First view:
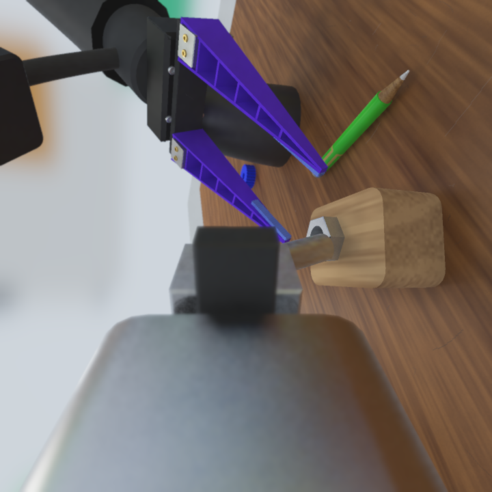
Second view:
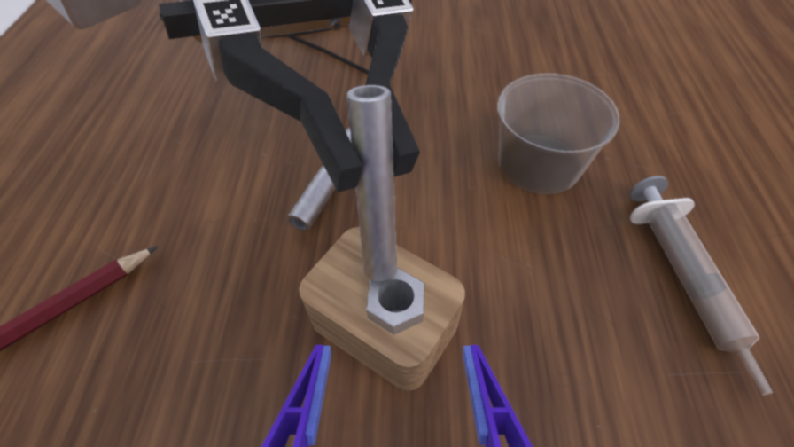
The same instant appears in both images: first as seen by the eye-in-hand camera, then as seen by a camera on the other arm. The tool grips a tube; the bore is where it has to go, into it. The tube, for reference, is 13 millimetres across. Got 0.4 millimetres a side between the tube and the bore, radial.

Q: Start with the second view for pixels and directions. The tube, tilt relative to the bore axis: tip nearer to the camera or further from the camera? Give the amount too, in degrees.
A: nearer, 18.2°

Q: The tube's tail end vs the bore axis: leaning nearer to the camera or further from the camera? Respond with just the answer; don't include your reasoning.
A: further

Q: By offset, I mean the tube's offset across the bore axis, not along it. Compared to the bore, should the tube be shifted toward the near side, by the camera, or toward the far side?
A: Toward the near side, 10 mm.

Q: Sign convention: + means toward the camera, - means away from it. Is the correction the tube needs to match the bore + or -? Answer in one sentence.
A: The correction is +.

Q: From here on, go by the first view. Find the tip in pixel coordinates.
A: [323, 247]

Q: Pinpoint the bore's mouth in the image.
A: [316, 239]

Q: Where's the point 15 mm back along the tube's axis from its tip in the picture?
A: [298, 254]

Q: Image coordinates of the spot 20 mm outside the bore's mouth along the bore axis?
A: [279, 237]

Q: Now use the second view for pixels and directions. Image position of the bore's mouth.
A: [395, 295]

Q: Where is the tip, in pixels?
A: [380, 269]

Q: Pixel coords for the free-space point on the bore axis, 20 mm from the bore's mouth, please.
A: [394, 269]

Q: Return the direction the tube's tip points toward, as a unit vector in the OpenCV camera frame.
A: [0.03, 0.81, 0.59]

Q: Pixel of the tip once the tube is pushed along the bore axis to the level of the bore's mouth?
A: [380, 272]

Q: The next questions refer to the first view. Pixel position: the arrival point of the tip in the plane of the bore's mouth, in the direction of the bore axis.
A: [328, 247]
